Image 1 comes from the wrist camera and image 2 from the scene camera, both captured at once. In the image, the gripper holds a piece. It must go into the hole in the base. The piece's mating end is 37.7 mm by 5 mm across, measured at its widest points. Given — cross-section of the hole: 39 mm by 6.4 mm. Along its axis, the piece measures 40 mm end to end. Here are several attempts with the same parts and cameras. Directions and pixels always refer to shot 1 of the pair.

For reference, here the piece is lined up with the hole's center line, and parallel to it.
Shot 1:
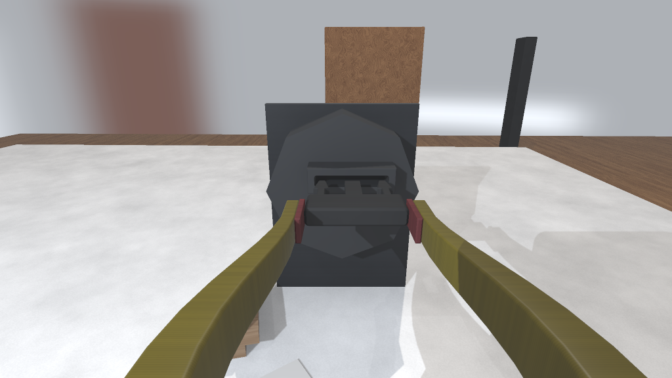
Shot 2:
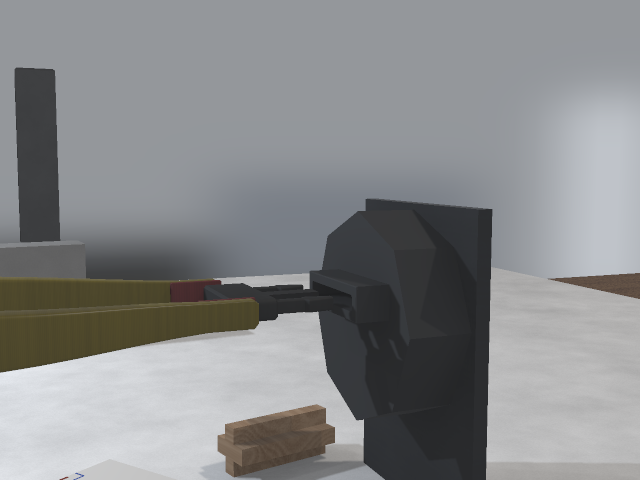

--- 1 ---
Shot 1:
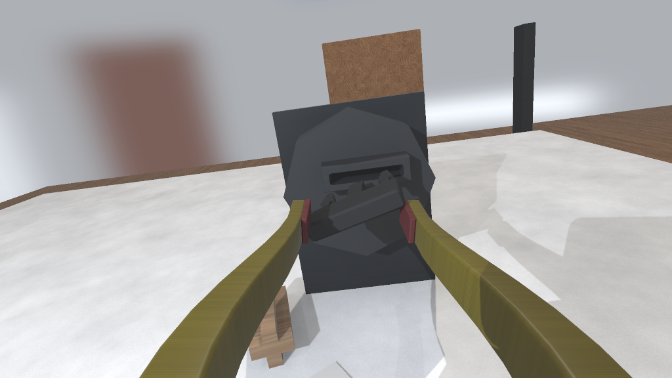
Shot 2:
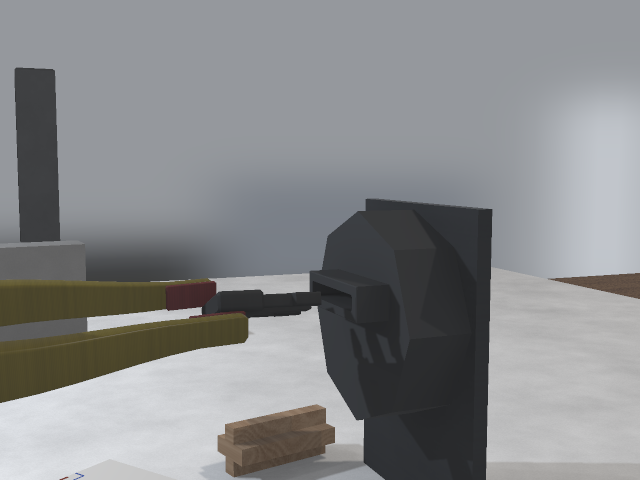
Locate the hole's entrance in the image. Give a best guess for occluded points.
[366, 174]
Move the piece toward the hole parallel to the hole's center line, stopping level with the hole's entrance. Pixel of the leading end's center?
[357, 183]

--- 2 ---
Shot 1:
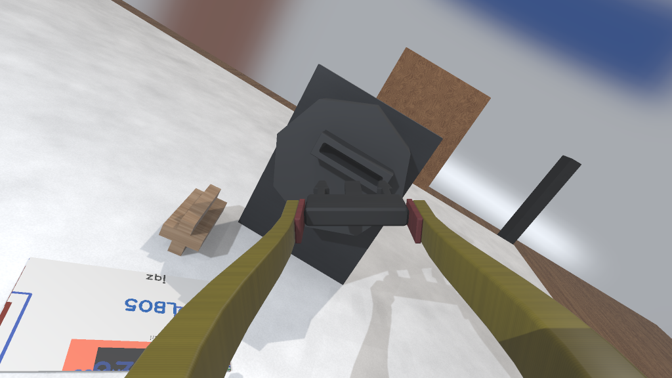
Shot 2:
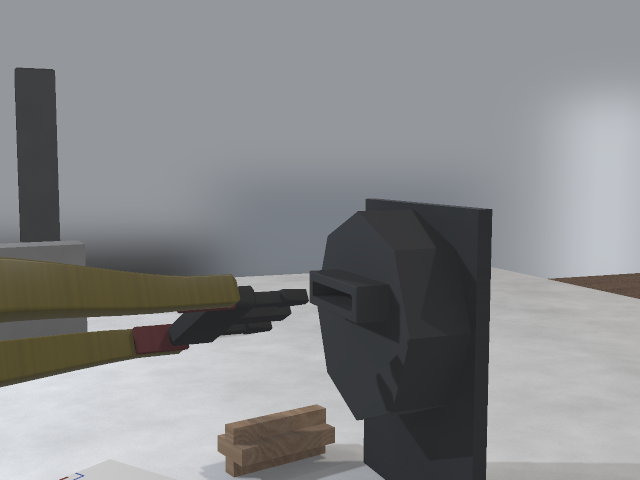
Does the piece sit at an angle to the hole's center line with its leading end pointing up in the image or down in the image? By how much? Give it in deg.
Up, 3°
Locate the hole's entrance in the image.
[350, 164]
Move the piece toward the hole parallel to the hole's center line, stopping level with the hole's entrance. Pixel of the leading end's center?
[356, 175]

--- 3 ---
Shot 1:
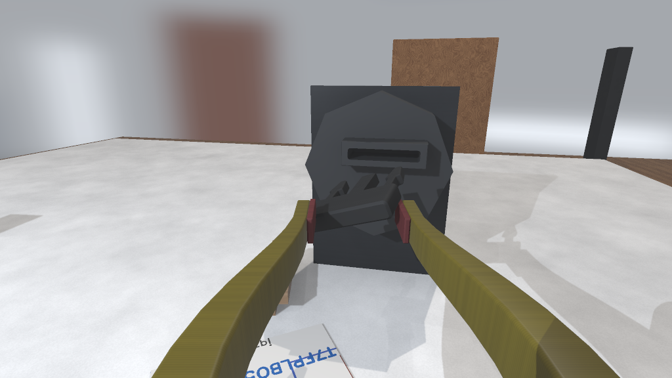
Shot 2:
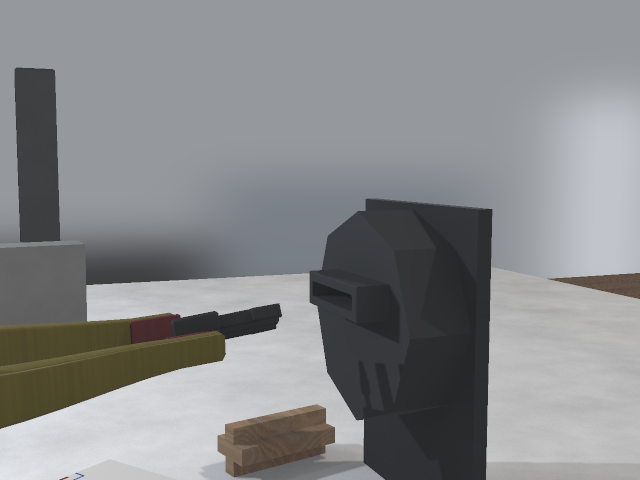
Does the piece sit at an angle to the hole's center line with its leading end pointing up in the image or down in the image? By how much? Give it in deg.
Up, 10°
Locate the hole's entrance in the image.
[383, 155]
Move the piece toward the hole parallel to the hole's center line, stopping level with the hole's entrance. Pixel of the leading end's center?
[374, 168]

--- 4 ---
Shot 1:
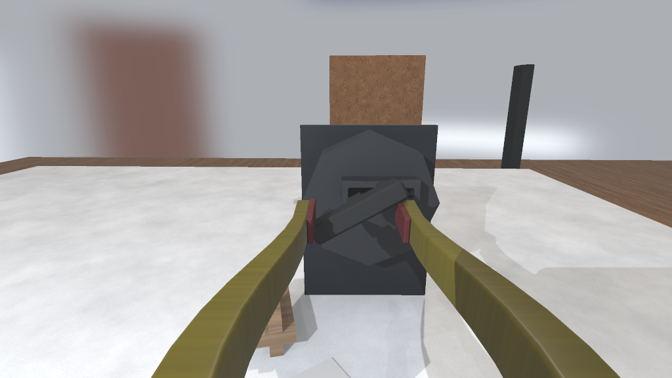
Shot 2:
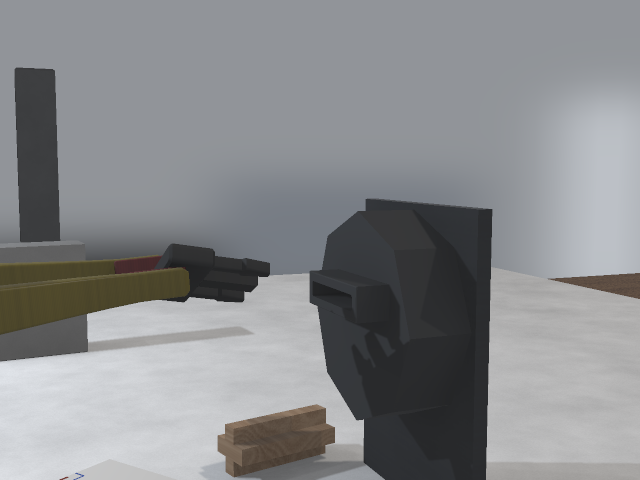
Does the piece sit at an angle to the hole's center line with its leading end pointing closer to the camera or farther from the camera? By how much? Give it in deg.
Farther, 9°
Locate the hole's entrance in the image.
[381, 193]
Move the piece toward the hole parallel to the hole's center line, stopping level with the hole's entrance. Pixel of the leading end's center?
[352, 186]

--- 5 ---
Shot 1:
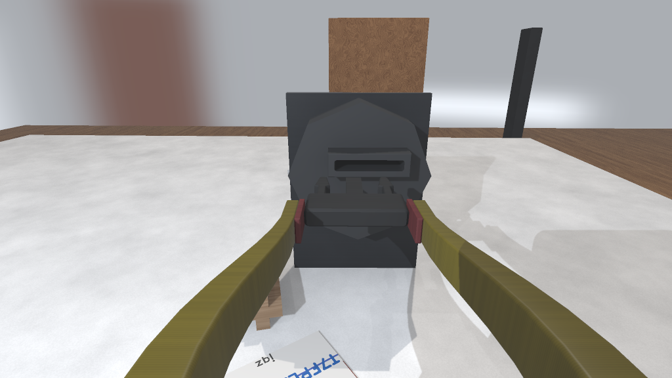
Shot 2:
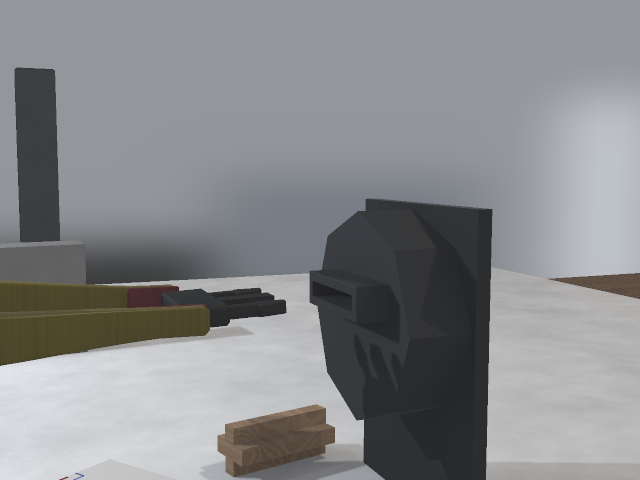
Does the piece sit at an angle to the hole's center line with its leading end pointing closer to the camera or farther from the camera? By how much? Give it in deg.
Closer, 2°
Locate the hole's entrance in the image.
[369, 165]
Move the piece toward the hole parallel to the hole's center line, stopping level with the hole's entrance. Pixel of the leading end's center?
[351, 169]
